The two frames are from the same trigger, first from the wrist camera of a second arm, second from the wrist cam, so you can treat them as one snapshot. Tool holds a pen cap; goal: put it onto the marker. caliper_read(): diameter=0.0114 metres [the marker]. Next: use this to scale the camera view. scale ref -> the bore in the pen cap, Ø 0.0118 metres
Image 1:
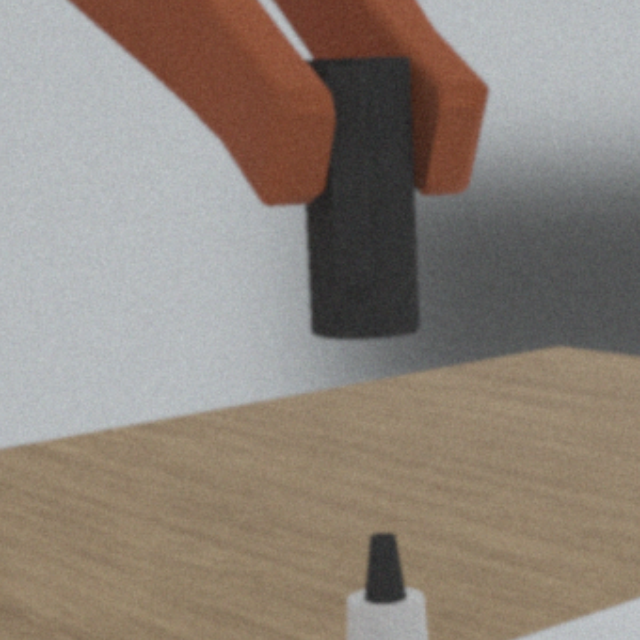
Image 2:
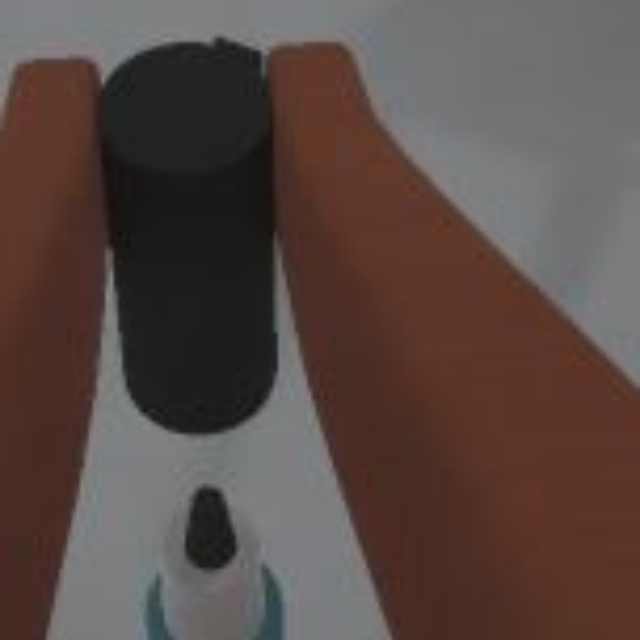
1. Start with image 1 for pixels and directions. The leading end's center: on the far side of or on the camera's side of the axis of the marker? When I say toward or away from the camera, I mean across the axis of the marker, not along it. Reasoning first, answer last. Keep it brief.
Image 1: leading end at (365, 331), marker at (382, 535)
Image 2: leading end at (200, 368), marker at (208, 501)
Let g be the gap along the axis, d the offset away from image 1's camera, and s the offset to the right in image 1
s ≈ -1.1 mm
In image 1 it looks 26.6 mm out along the axis: 0.96 g + 0.26 d = 26.6
In image 2 it looks 11.4 mm out along the axis: 0.51 g - 0.79 d + 0.35 s = 11.4
Solving: g = 27.0 mm, d = 2.5 mm
=> Far side
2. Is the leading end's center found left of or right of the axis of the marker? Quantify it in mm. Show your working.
Leading end at (365, 331), marker at (382, 535)
Gap along the axis ≈ 26.9 mm
Pushed straight on, it lands at (374, 531)
Its miss has a component of 8.3 px left
Scale that way ≈ 7.55 px/mm
Offset = 8.3 / 7.55 = 1.1 mm
=> 1.1 mm left
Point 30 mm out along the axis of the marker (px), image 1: (373, 310)
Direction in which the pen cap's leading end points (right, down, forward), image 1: [0.03, 0.99, 0.15]
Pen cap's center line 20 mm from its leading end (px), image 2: (192, 229)
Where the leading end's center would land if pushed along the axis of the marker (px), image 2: (209, 526)
